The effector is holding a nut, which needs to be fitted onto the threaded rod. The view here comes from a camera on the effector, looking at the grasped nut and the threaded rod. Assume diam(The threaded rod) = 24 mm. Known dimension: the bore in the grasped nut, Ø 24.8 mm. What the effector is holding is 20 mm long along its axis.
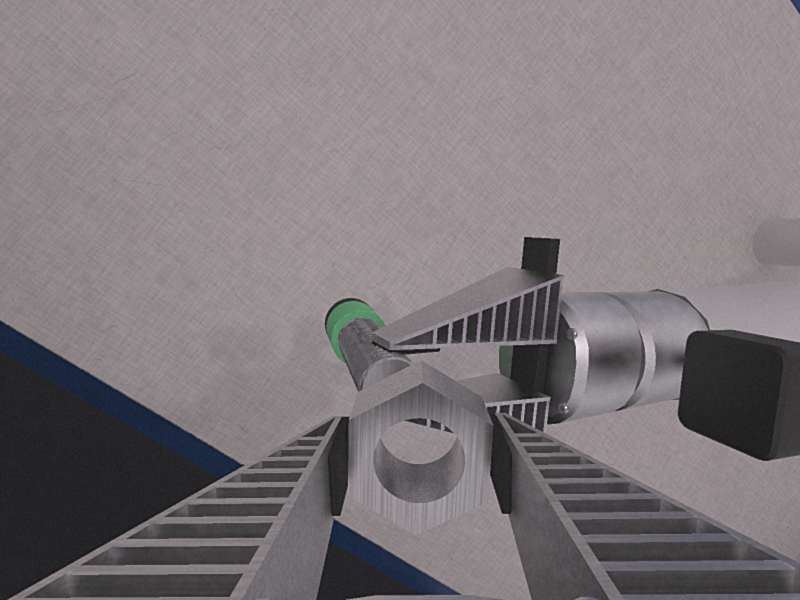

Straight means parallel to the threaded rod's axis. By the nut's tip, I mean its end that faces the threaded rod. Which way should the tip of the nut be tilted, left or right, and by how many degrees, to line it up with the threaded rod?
Left, 16 degrees
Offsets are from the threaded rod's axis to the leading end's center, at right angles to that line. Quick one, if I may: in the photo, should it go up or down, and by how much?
Up, 4.4 mm
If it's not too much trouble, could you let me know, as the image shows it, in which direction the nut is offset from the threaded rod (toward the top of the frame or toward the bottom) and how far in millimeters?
Toward the bottom of the frame, 4.4 mm
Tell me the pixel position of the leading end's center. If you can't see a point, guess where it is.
[418, 427]
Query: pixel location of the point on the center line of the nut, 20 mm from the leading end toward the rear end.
[419, 460]
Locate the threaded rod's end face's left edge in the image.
[362, 391]
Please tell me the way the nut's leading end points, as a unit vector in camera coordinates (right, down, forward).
[0.02, -0.17, 0.99]
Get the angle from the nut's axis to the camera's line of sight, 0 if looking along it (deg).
25°
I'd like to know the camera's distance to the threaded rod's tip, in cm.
16.7 cm
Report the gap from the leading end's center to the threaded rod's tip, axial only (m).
0.0240 m
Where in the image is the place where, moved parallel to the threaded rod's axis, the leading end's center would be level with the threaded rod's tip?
[400, 399]
